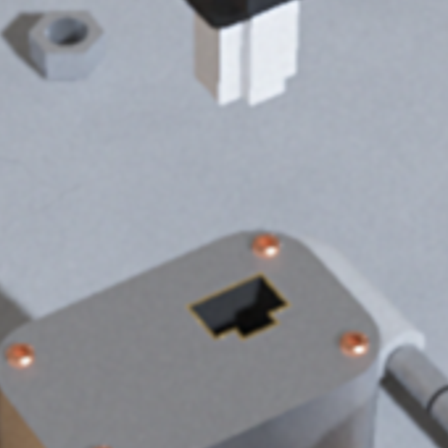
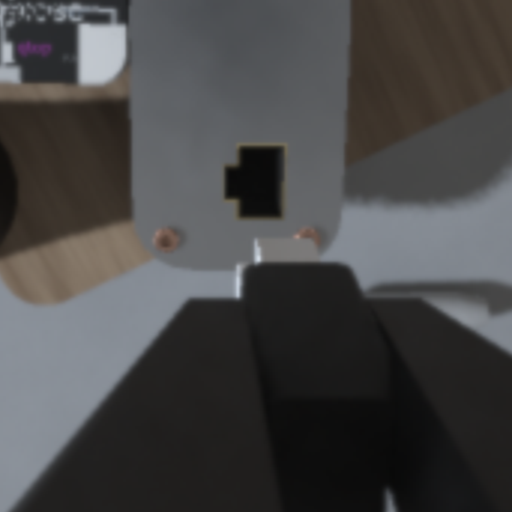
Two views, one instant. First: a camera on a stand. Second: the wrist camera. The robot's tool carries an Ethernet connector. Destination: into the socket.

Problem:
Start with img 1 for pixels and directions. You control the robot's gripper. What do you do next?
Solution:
It's lined up and straight, so slide it straight in.
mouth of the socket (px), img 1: (238, 306)
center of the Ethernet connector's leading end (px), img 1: (244, 76)
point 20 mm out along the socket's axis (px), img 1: (240, 207)
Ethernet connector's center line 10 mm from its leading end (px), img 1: (245, 18)
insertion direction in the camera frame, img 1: [0.08, 0.63, 0.77]
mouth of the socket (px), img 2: (260, 182)
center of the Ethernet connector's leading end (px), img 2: (282, 282)
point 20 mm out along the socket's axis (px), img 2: (269, 219)
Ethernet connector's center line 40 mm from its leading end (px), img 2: (326, 463)
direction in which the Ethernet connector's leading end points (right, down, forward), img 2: [0.00, -0.29, 0.96]
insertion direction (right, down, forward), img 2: [0.00, -0.29, 0.96]
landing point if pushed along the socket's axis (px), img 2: (259, 183)
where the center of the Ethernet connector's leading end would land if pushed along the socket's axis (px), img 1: (240, 306)
